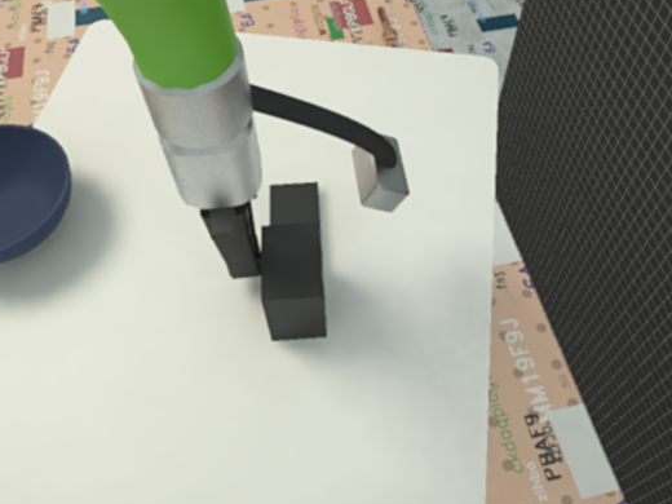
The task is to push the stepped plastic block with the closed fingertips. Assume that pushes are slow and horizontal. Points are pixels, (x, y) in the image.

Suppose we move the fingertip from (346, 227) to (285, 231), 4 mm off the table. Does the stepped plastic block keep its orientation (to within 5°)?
No
